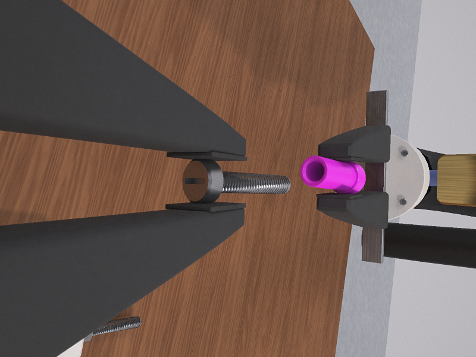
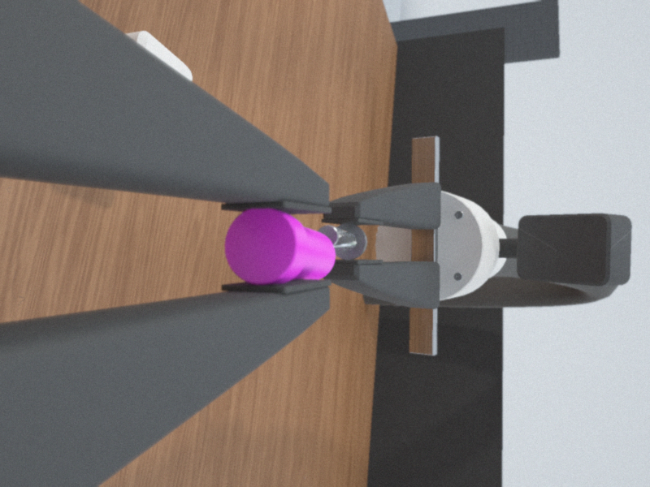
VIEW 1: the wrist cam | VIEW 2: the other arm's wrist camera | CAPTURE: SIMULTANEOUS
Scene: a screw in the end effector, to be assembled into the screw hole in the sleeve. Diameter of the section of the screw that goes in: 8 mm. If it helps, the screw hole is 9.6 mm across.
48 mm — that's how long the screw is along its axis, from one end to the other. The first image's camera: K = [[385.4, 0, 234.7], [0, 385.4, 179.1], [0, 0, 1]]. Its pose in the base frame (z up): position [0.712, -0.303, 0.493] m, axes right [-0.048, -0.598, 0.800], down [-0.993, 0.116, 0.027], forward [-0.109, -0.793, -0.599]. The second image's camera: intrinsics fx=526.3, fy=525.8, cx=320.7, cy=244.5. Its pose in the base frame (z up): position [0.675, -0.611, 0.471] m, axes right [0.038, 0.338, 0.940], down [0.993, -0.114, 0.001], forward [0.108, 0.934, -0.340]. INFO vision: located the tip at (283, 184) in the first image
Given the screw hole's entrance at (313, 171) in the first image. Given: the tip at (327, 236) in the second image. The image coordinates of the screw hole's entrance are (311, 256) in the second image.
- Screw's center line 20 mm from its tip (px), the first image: (251, 183)
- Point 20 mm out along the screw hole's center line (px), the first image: (290, 166)
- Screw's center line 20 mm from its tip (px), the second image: (337, 239)
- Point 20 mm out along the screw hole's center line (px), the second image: (329, 259)
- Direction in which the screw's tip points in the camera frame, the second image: [-0.21, -0.03, -0.98]
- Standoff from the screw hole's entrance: 21.9 mm
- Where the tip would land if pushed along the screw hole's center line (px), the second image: (307, 229)
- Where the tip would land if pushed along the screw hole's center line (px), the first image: (309, 188)
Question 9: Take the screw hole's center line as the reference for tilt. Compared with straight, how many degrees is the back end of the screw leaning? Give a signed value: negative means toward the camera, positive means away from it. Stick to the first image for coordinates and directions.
+3°
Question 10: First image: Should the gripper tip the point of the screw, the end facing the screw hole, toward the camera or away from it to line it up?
Away from it
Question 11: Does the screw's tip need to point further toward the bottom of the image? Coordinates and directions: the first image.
Yes
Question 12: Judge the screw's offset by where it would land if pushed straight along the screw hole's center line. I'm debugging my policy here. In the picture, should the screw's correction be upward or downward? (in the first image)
Upward
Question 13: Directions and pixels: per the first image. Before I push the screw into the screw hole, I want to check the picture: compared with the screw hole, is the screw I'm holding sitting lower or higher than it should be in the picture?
lower
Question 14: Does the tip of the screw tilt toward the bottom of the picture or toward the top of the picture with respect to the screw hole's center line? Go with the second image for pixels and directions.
Down
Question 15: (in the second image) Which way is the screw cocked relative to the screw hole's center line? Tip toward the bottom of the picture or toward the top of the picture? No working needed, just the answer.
Down
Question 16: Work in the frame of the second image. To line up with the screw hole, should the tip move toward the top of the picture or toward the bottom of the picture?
Down
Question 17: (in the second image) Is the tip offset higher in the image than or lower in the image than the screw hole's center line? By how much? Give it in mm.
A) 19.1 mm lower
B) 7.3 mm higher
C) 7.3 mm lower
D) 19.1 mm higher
B
